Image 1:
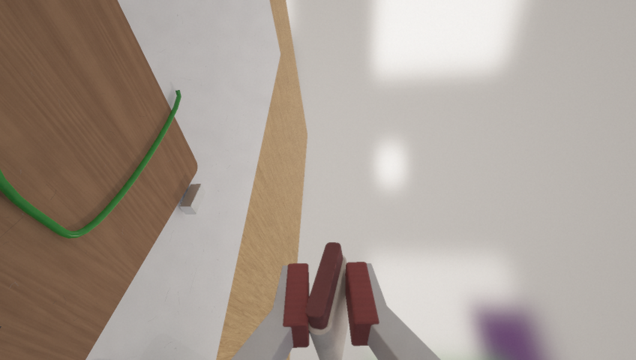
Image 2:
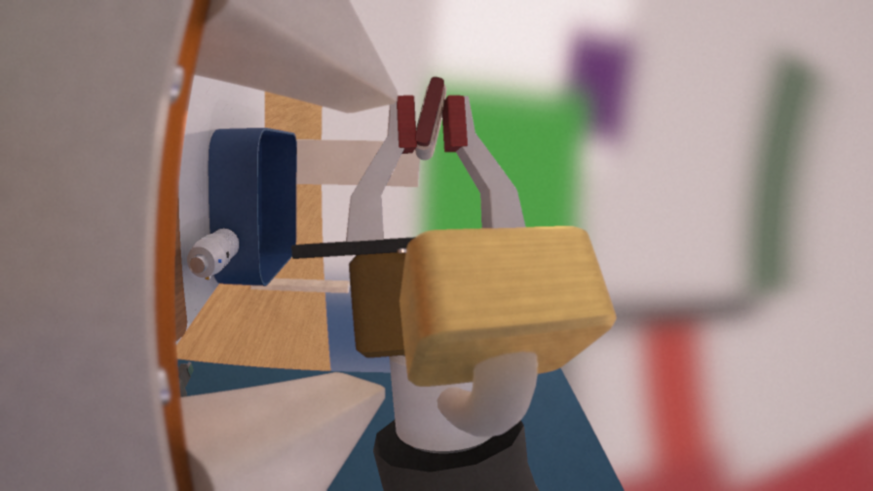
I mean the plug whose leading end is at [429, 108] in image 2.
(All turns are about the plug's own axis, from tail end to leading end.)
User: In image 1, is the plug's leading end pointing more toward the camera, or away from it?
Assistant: toward
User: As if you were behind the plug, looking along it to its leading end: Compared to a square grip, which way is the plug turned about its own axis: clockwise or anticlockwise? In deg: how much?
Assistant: 17° anticlockwise
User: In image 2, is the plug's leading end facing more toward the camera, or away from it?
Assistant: toward
